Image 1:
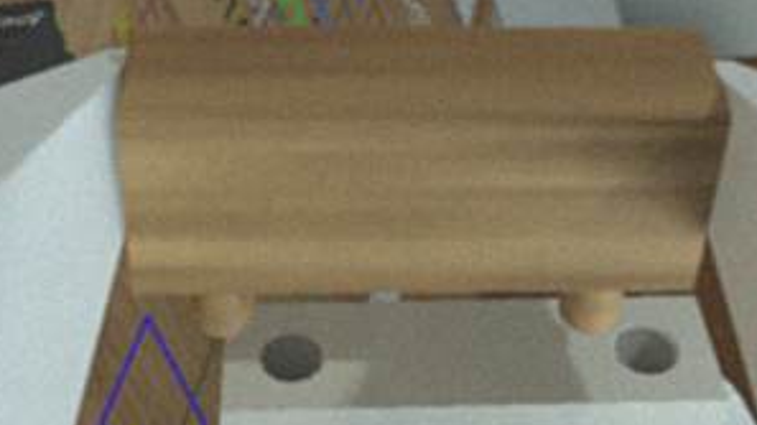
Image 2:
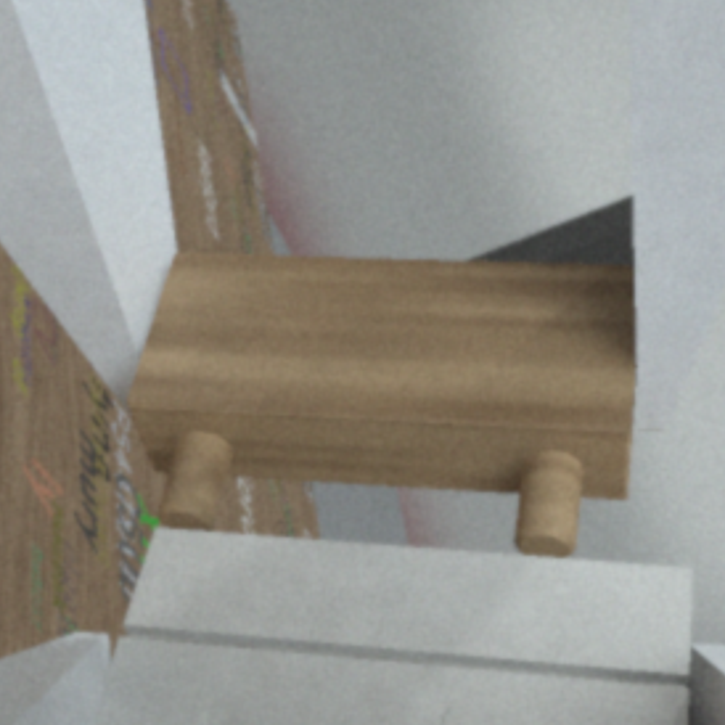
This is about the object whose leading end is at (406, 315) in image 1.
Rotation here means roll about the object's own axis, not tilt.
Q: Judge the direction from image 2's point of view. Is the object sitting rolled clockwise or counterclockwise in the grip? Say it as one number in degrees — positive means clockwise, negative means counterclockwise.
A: 3
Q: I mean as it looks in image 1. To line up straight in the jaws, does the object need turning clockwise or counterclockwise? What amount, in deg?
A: 3 deg clockwise
